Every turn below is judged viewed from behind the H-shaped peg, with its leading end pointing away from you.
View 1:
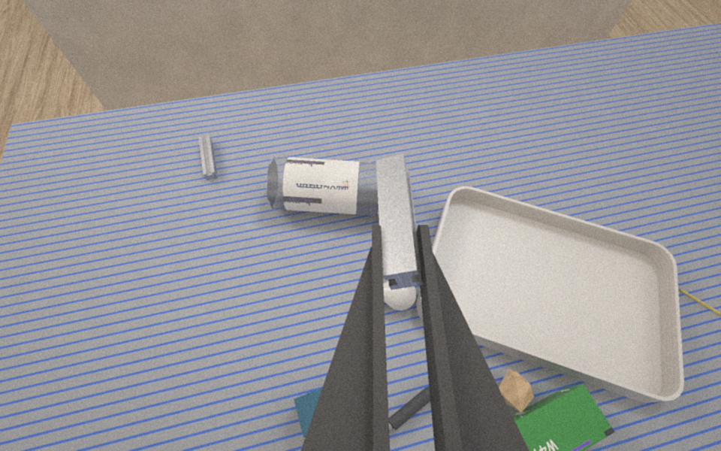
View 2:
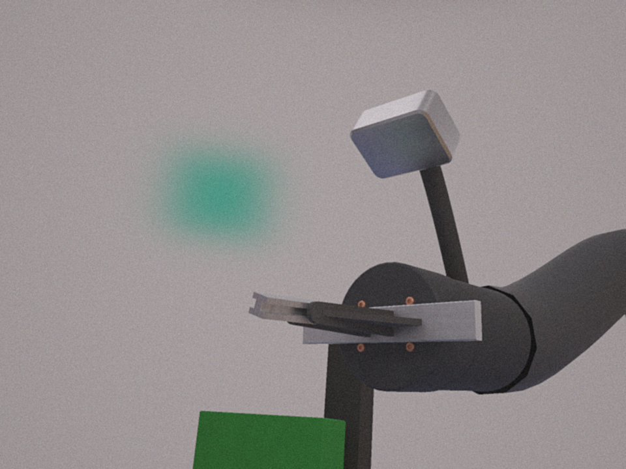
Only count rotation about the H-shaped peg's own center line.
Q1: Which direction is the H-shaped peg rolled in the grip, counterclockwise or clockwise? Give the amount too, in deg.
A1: 18.7° counterclockwise
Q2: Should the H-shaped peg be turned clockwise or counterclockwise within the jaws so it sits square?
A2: Clockwise
